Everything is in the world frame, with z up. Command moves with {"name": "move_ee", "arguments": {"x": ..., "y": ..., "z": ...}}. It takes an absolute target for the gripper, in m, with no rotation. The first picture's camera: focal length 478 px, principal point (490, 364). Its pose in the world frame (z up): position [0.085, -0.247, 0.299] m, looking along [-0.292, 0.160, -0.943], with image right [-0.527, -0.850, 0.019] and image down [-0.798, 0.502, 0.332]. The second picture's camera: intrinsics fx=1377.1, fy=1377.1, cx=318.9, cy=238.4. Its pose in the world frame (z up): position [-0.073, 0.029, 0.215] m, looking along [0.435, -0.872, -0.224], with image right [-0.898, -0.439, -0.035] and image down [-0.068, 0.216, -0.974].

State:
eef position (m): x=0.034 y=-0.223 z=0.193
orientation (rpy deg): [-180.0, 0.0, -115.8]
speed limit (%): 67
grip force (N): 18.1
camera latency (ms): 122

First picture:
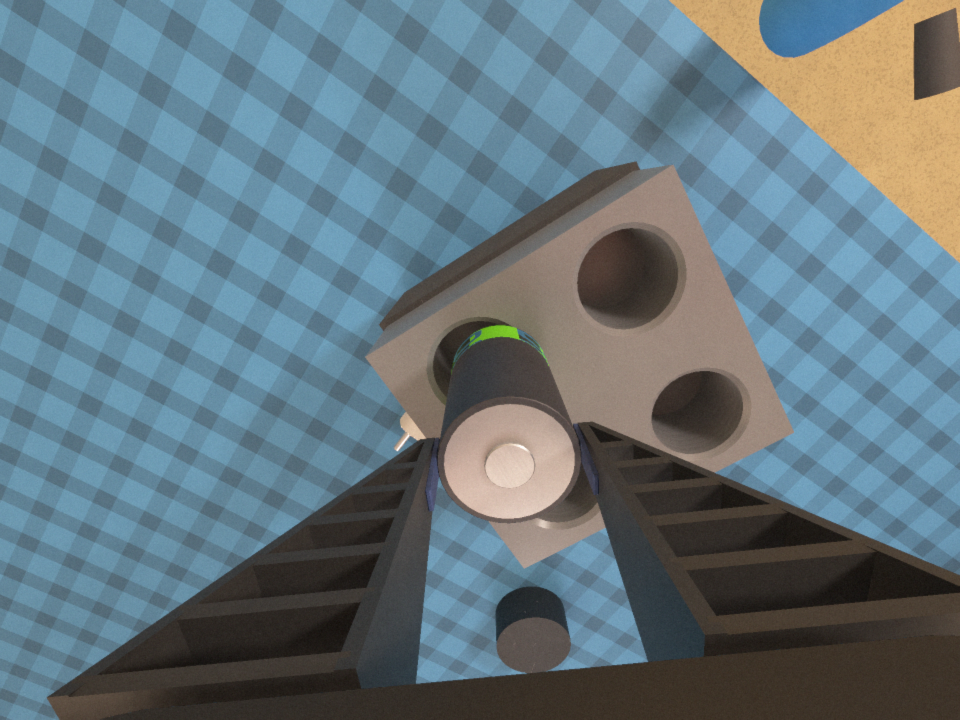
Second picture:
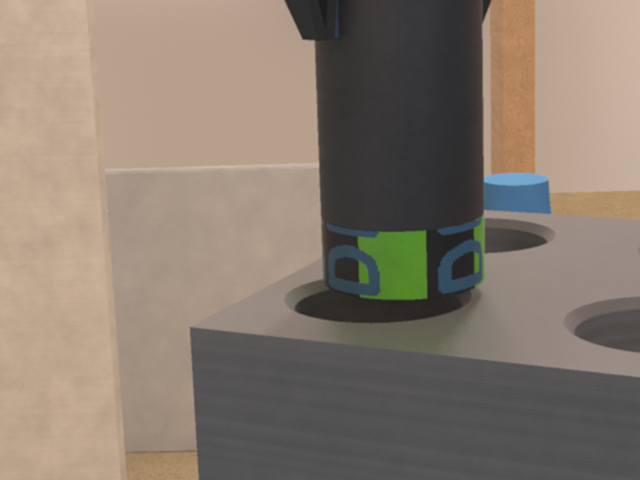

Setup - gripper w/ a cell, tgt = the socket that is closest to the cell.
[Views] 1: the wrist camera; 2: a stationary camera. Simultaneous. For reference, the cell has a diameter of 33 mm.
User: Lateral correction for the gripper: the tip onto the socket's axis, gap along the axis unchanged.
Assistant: {"name": "move_ee", "arguments": {"x": 0.037, "y": -0.217, "z": 0.193}}
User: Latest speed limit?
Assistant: 67%
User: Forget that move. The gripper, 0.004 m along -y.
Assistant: {"name": "move_ee", "arguments": {"x": 0.034, "y": -0.227, "z": 0.193}}
